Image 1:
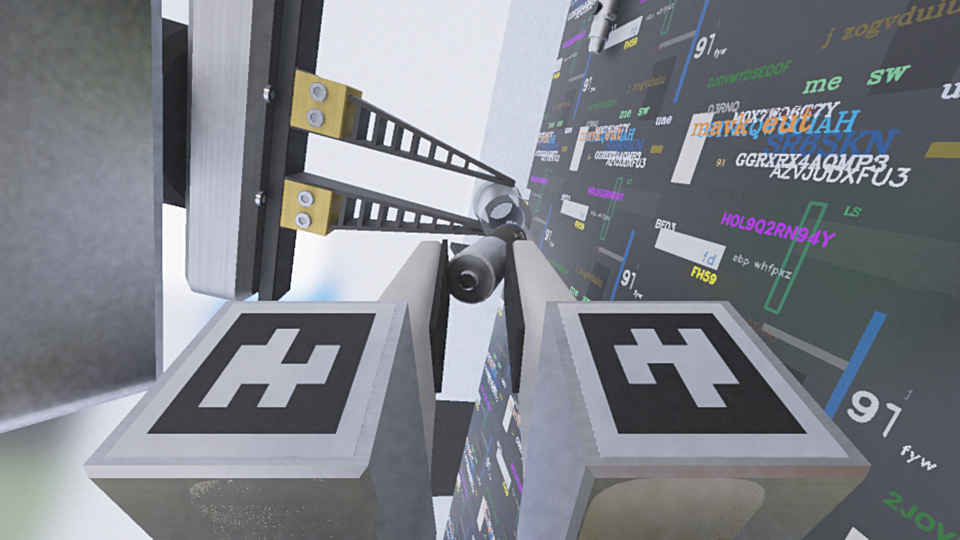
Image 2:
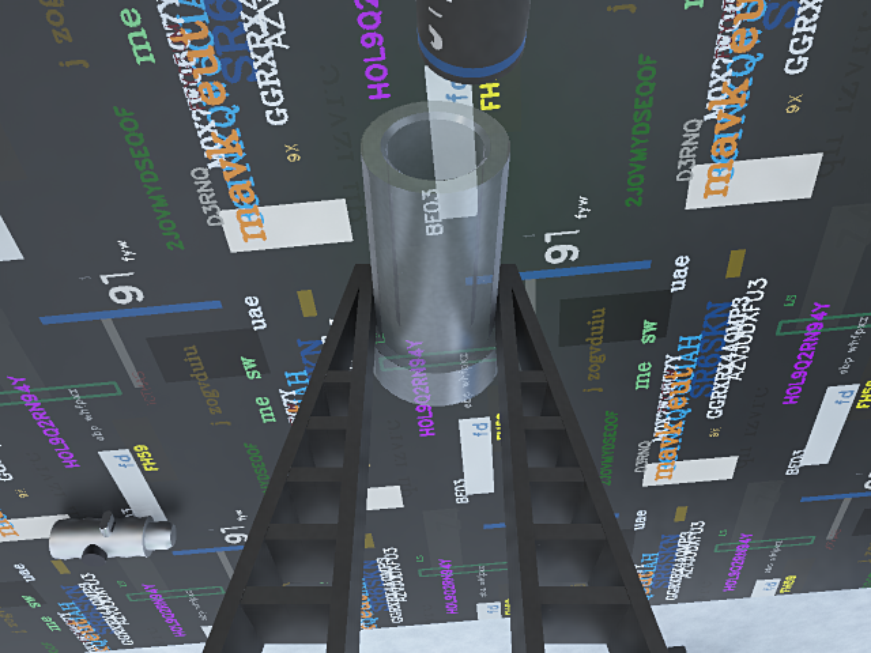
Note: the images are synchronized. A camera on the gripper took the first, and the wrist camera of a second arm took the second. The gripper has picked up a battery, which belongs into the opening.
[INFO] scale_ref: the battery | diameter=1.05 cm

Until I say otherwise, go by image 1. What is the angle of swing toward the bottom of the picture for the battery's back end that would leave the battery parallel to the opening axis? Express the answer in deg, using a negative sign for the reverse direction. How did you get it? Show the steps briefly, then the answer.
Tip at (509, 240)
30 mm back along its center line: (485, 263)
If it were straight, that would be at (526, 276)
The difference has a component of 11.4 px toward the top of the picture
At about 4.17 px/mm, that's 11.4 / 4.17 = 2.7 mm
Its back end leans asin(2.7 / 30) = 5° that way, so its tip points toward the bottom of the picture
Answer: 5

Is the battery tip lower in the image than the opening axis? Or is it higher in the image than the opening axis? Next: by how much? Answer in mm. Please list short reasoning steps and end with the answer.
Tip at (509, 240), opening at (506, 220)
Gap along the axis ≈ 11.8 mm
Pushed straight in, it lands at (505, 231)
Its miss has a component of 10.7 px toward the bottom of the picture
Scale that way ≈ 3.03 px/mm
Offset = 10.7 / 3.03 = 3.5 mm
Answer: Lower, 3.5 mm

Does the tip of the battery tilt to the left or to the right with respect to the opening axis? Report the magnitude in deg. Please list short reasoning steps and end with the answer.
Tip at (509, 240)
30 mm back along its center line: (485, 263)
If it were straight, that would be at (526, 276)
The difference has a component of 39.9 px to the left
At about 4.41 px/mm, that's 39.9 / 4.41 = 9.0 mm
Its back end leans asin(9.0 / 30) = 17° that way, so its tip points to the right
Answer: Right, 17°
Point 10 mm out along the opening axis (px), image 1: (510, 227)
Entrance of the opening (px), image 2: (435, 144)
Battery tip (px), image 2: (471, 44)
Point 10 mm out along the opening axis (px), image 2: (435, 62)
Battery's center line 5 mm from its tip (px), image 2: (472, 6)
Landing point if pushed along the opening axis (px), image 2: (467, 141)
